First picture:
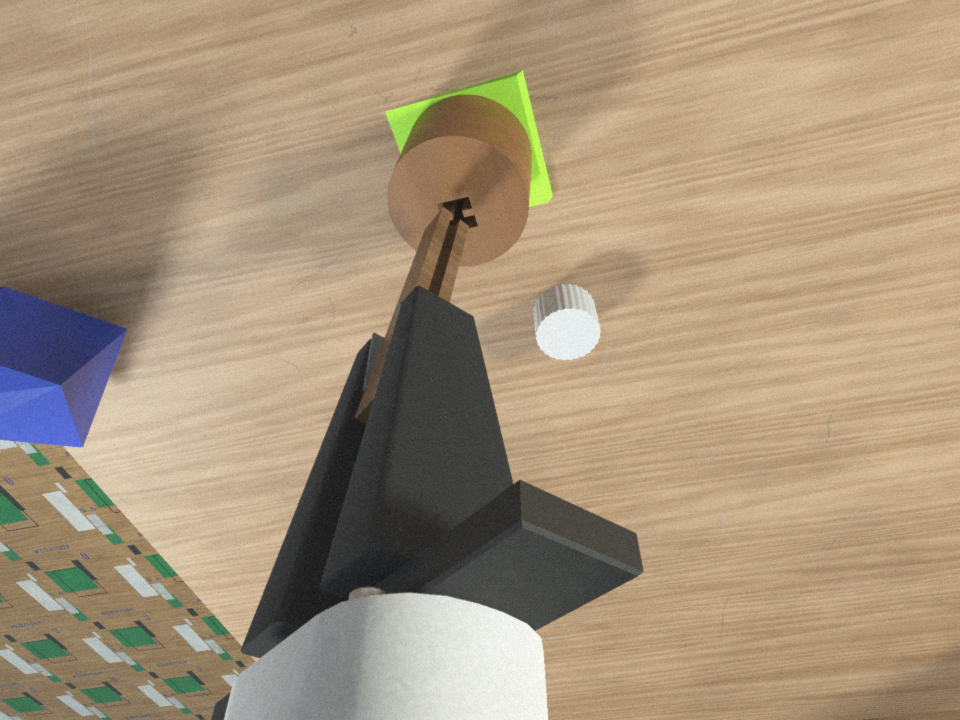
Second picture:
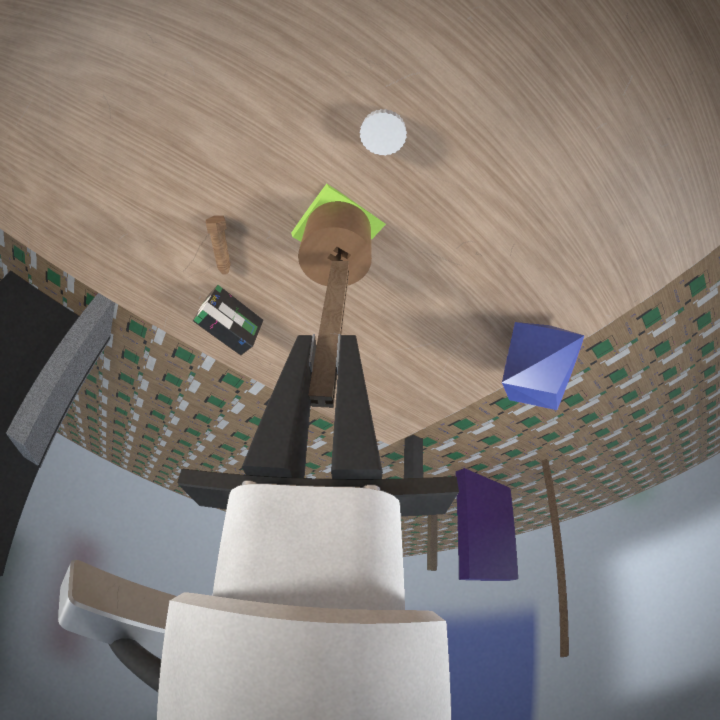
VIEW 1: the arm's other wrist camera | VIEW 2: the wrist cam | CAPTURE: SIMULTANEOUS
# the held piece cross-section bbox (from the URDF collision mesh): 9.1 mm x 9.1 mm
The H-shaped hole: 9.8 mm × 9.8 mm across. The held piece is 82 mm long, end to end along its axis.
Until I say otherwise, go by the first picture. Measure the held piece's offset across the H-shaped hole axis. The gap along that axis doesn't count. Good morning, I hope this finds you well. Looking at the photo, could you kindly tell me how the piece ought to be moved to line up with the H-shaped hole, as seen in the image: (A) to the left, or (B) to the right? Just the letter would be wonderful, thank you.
B

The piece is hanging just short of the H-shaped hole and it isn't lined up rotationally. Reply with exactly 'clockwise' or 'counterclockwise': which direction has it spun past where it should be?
counterclockwise

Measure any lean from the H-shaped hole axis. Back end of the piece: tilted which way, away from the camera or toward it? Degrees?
Toward the camera, 3°

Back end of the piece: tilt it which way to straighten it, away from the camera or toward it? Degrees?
Away from the camera, 3°

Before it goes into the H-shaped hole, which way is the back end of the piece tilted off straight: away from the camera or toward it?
The back end is tilted 3° toward the camera.
